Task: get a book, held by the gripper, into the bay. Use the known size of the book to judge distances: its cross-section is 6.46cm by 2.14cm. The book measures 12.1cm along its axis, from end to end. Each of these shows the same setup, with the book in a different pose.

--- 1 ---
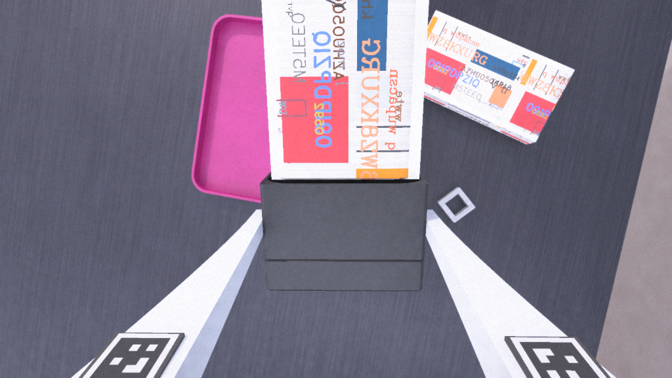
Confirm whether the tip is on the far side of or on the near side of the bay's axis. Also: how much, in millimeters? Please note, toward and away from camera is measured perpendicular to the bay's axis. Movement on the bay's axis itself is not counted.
0.0 mm
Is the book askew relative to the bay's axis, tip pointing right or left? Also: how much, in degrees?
0°
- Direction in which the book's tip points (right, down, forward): [0.01, 0.97, 0.26]
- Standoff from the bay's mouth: 1.0 mm

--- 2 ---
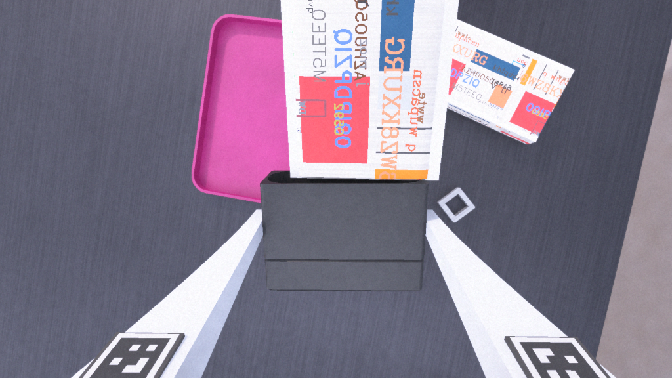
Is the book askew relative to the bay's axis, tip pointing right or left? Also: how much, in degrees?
Left, 1°
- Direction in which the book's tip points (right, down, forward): [0.00, 0.93, 0.38]
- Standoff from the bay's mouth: 2.3 mm

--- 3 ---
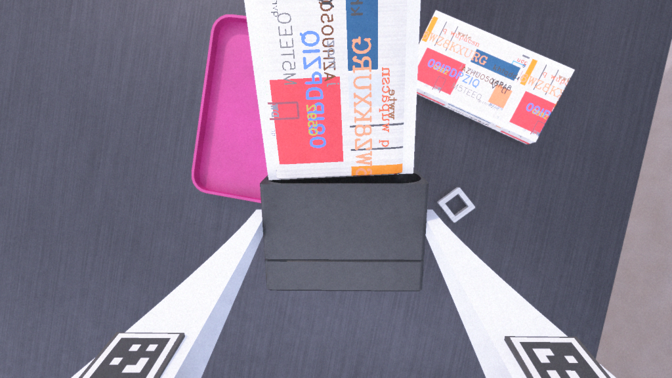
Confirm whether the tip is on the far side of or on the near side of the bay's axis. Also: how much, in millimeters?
Far side, 2.9 mm
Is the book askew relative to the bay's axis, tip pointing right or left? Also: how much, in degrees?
Right, 2°
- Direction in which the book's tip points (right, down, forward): [0.05, 0.91, 0.40]
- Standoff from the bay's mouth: 2.9 mm

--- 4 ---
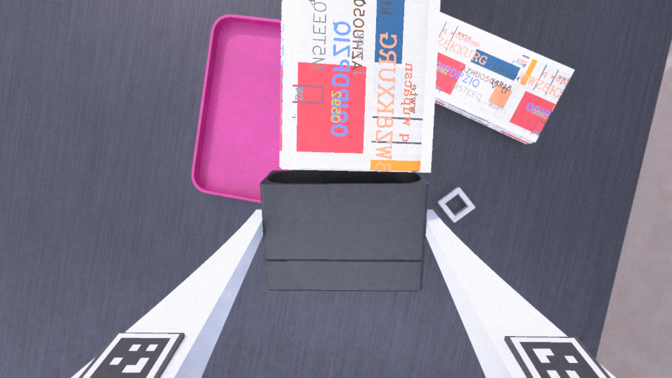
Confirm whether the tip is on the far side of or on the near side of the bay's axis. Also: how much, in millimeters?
Near side, 3.7 mm
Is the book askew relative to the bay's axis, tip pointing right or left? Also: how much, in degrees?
Left, 2°
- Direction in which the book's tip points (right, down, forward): [-0.03, 0.99, 0.10]
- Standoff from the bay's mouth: 3.9 mm

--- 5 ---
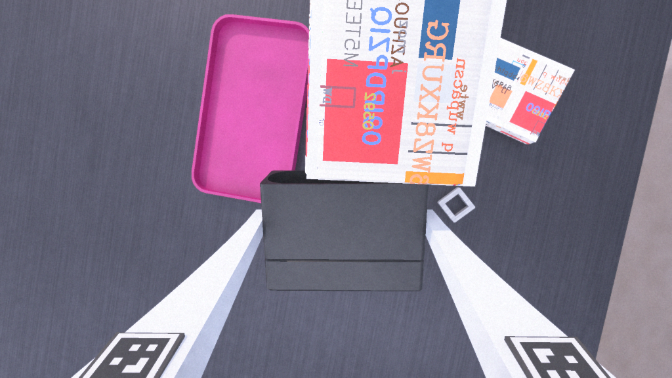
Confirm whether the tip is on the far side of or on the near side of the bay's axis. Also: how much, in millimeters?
Near side, 18.4 mm
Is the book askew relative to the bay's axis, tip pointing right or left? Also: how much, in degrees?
Left, 4°
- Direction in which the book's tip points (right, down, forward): [-0.05, 0.96, 0.28]
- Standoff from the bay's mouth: 4.6 mm

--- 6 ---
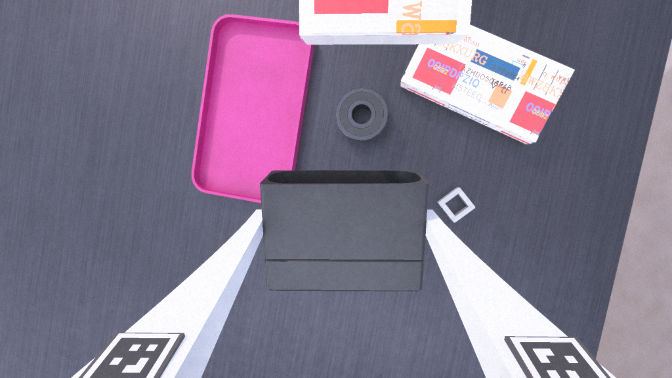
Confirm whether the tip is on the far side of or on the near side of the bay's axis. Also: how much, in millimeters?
Near side, 3.2 mm
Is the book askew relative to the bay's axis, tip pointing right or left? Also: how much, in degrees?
Left, 1°
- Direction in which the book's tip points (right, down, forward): [-0.01, 0.98, 0.22]
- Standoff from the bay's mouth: 57.6 mm

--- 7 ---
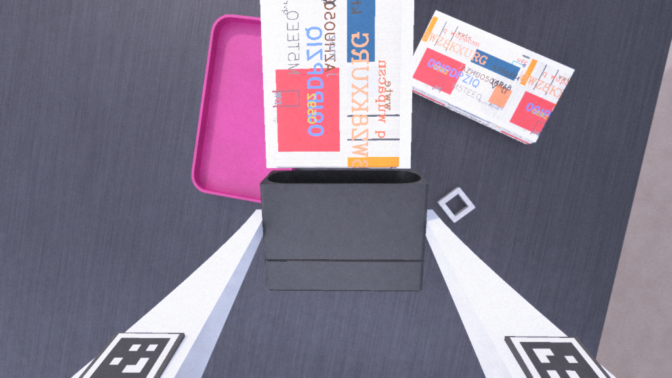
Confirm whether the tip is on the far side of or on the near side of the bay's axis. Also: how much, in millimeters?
Far side, 4.3 mm
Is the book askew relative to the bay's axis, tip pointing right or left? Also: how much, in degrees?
0°
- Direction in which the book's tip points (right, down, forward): [0.01, 0.99, 0.15]
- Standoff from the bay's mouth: 4.0 mm

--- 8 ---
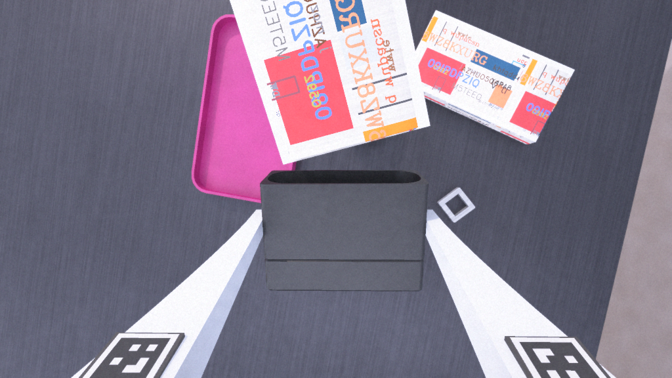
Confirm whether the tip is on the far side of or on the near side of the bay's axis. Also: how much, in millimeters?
Near side, 0.1 mm
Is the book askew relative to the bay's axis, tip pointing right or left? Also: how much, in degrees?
Right, 15°
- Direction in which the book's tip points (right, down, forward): [0.27, 0.93, 0.27]
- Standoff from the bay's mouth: 15.8 mm
